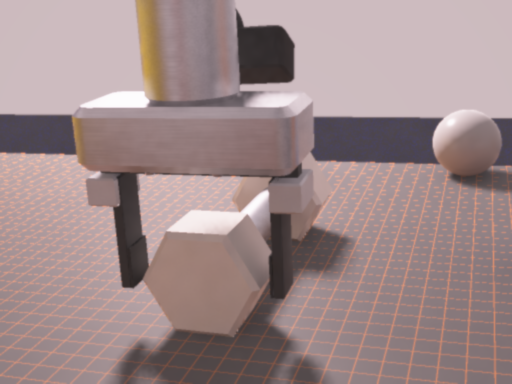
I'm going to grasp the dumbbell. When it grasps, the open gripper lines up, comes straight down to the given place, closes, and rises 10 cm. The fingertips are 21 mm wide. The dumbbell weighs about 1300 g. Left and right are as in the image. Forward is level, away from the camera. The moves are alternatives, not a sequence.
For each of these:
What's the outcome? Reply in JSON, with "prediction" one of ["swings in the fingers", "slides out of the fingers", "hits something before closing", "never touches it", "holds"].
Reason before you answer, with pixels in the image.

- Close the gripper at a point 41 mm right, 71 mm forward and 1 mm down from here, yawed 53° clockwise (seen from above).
Open fingertips: (259, 219) and (308, 255)
Their height above the table: 24 mm
Way in: a finger hits the dumbbell at (267, 194).
Answer: {"prediction": "hits something before closing"}

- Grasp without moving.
Open fingertips: (142, 281) and (275, 290)
Their height above the table: 25 mm
Way in: clear.
The fingers overlap it by 31 mm from their tips.
Width at the pads: 64 mm
Once gripped, the pads press on it head-on.
Weight: about 1300 g
Center of mass: (252, 227), 83 mm horizontally from the middle of where it's gripped
That's more twist than the pads can resist.
Answer: {"prediction": "swings in the fingers"}

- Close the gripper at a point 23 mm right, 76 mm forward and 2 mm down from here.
Open fingertips: (196, 234) and (310, 239)
Their height above the table: 22 mm
Way in: clear.
The fingers overlap it by 18 mm from their tips.
Width at the pads: 24 mm
Once gripped, the pads press on it head-on.
Weight: about 1300 g
Center of mass: (252, 227), 0 mm horizontally from the middle of where it's gripped
The pads can hold that.
Answer: {"prediction": "holds"}

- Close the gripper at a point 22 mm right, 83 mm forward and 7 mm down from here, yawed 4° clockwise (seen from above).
Open fingertips: (198, 234) and (307, 243)
Their height above the table: 18 mm
Way in: clear.
The fingers overlap it by 22 mm from their tips.
Width at the pads: 24 mm
Once gripped, the pads press on it head-on.
Weight: about 1300 g
Center of mass: (252, 227), 6 mm horizontally from the middle of where it's gripped
The pads can hold that.
Answer: {"prediction": "holds"}

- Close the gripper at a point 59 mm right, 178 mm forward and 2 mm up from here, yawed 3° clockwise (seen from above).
Open fingertips: (254, 180) and (348, 184)
Their height above the table: 26 mm
Way in: clear.
Between the pads: nothing. They close 8 mm to the side of it.
Answer: {"prediction": "never touches it"}
